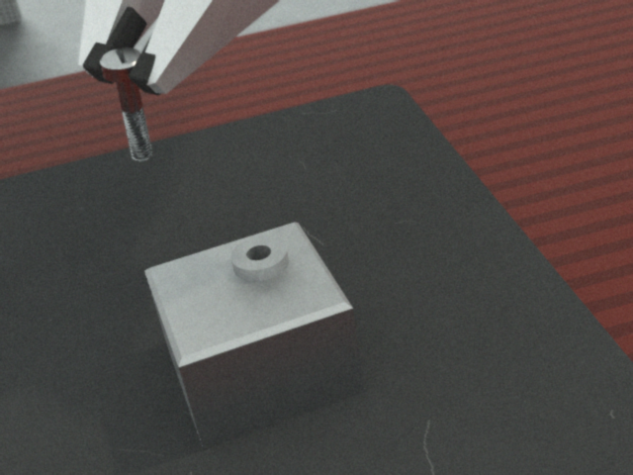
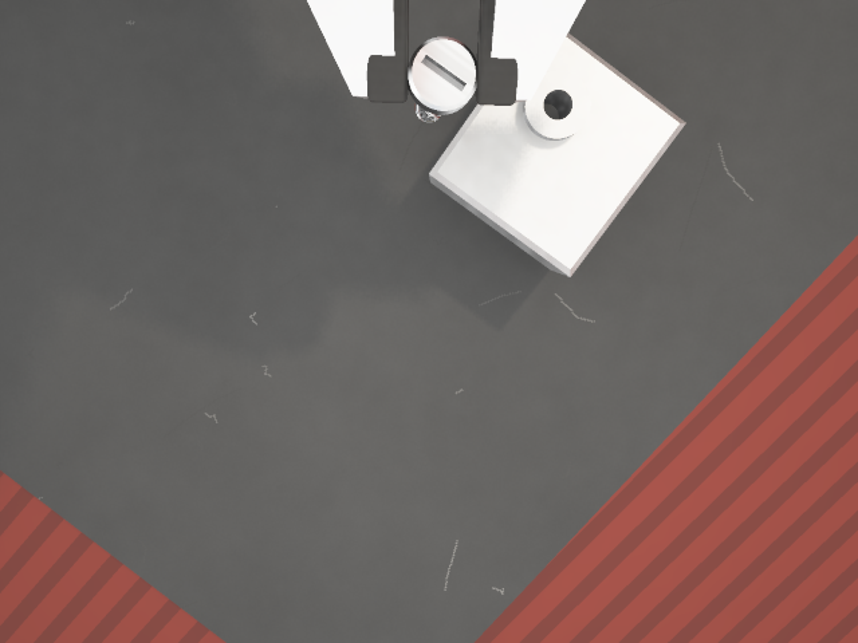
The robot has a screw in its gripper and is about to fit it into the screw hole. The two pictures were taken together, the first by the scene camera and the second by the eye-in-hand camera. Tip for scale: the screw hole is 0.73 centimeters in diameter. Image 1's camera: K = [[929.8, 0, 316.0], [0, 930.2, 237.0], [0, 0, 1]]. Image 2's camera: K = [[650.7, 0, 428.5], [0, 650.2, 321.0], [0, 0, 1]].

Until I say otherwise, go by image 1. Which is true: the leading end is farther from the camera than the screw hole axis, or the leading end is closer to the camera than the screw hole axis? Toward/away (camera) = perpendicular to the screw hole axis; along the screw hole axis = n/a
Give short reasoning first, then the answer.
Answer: Image 1: leading end at [142, 155], screw hole at [258, 252]
Image 2: leading end at [428, 108], screw hole at [558, 104]
Let g be the gap along the axis, d the offset away from image 1's camera, and s the offset to the right in image 1
s ≈ -25.4 mm
In image 1 it looks 33.6 mm out along the axis: 0.81 g + 0.58 d + 0.03 s = 33.6
In image 2 it looks -18.6 mm across the axis (right is positive): -1.0 d - 0.03 s = -18.6
Solving: g = 28.6 mm, d = 19.4 mm
Answer: farther
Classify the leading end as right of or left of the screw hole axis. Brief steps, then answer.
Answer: Leading end at [142, 155], screw hole at [258, 252]
Gap along the axis ≈ 28.5 mm
Pushed straight in, it lands at [165, 237]
Its miss has a component of 87.0 px left
Scale that way ≈ 3.43 px/mm
Offset = 87.0 / 3.43 = 25.4 mm
Answer: left
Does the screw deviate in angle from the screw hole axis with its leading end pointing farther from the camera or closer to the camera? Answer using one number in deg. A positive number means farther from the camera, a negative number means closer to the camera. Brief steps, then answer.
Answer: If it were straight, the screw would be seen about 62° from end-on
It's seen about 58° from end-on
Its back end leans 62 - 58 = 4° closer to the camera, so its leading end points farther from the camera
Answer: +4
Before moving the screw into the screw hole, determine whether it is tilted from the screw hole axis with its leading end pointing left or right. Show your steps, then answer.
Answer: Leading end at [142, 155]
30 mm back along its center line: [122, 60]
If it were straight, that would be at [115, 58]
The difference has a component of 6.7 px right
At about 3.84 px/mm, that's 6.7 / 3.84 = 1.7 mm
Its back end leans asin(1.7 / 30) = 3° that way, so its leading end points left
Answer: left
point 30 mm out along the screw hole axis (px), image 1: [239, 163]
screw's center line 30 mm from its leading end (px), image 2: [443, 74]
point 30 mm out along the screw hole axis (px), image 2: [584, 76]
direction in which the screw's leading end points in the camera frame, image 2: [-0.08, -0.15, 0.99]
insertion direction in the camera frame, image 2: [0.02, -0.14, 0.99]
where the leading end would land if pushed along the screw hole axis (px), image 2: [430, 128]
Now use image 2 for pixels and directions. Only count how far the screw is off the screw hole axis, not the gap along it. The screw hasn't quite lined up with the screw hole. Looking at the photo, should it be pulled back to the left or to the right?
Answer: It should be pulled back to the right.
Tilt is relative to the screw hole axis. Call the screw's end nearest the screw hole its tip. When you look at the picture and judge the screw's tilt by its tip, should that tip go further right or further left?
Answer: The tip should go further right.
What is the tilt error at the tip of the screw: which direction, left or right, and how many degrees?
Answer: Left, 5°
